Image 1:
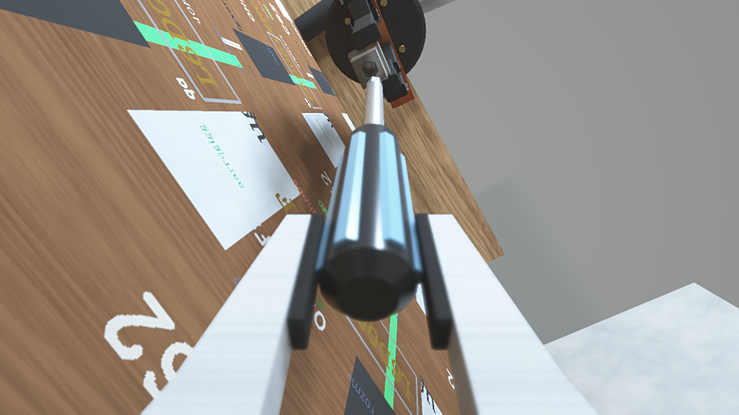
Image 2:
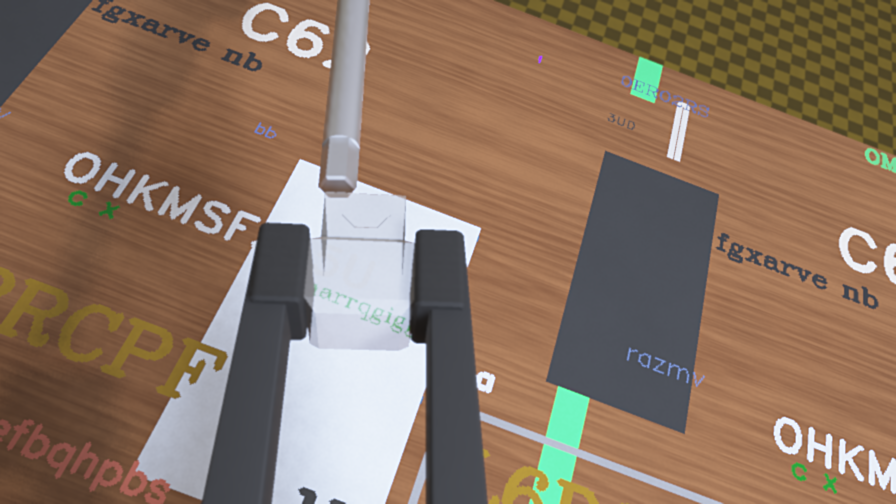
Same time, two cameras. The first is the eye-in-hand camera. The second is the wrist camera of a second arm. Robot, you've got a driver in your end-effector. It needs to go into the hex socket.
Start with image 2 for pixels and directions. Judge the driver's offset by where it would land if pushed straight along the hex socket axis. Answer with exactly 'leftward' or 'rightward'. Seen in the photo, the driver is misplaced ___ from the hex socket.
leftward
